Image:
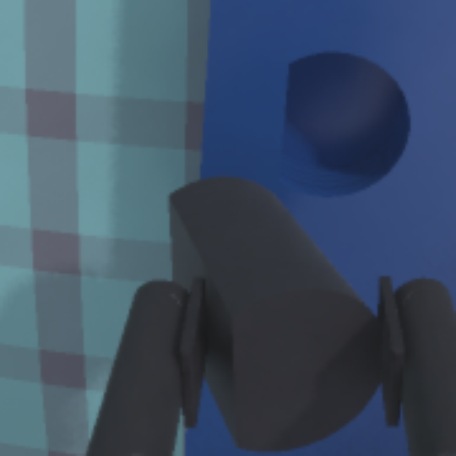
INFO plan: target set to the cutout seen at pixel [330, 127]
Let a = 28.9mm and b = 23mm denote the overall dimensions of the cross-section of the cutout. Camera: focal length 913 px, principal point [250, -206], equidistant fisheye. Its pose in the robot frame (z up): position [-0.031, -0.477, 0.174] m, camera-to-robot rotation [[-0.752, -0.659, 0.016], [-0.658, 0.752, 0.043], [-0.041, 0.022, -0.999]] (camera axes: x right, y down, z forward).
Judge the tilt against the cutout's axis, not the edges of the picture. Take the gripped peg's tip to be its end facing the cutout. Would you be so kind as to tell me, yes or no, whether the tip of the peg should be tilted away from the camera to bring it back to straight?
No
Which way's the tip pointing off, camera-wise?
Away from the camera.
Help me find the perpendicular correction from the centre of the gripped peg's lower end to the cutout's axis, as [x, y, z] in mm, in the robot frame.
[-3.2, -26.3, 0.0]
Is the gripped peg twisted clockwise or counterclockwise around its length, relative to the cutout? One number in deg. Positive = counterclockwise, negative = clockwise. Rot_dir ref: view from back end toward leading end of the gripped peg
5
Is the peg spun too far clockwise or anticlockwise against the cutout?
anticlockwise
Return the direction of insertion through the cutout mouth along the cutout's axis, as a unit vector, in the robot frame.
[0.00, 0.00, -1.00]
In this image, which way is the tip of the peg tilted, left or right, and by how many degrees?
Left, 18 degrees
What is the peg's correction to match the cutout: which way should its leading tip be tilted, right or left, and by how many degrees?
Right, 18 degrees
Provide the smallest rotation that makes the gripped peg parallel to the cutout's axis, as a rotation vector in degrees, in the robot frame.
[-14, 12, 0]
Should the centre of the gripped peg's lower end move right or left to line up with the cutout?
Right
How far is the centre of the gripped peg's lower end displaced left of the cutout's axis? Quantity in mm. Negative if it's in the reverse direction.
19
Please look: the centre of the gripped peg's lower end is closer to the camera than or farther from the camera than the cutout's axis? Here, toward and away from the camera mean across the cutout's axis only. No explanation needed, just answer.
Farther
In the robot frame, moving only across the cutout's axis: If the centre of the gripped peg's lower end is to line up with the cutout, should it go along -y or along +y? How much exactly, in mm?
-y, 26 mm
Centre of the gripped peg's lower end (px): [216, 248]
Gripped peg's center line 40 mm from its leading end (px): [290, 372]
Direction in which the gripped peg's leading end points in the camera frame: [-0.28, 0.02, 0.96]
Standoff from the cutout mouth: 15 mm
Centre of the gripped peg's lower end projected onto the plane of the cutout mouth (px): [222, 210]
